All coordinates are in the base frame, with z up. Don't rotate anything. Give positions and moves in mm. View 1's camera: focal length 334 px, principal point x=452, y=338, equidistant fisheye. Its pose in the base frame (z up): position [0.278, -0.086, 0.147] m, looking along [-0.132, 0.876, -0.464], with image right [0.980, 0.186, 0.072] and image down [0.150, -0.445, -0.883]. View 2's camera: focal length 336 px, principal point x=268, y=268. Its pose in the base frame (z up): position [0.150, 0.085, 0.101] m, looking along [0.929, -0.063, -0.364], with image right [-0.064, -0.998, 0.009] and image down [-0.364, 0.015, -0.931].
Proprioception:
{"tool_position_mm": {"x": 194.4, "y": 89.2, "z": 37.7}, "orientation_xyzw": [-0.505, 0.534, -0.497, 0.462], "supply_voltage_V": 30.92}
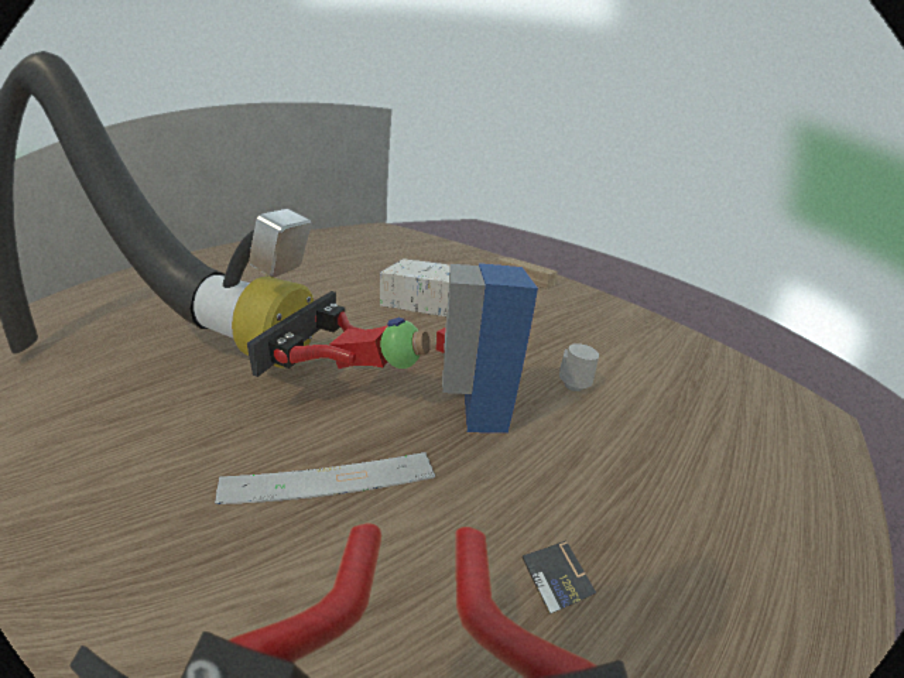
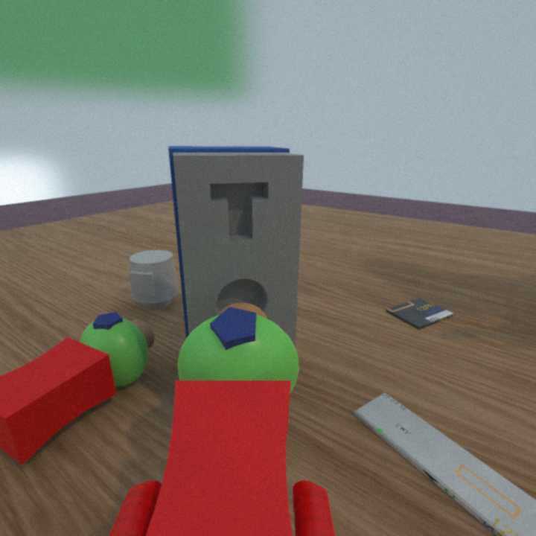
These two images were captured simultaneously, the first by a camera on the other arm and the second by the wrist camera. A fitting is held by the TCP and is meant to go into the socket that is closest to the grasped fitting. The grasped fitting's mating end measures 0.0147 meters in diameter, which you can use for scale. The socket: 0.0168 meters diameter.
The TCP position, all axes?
{"x": 194.4, "y": 89.2, "z": 37.7}
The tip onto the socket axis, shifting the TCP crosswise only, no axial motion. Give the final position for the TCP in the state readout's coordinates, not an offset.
{"x": 194.8, "y": 87.1, "z": 37.2}
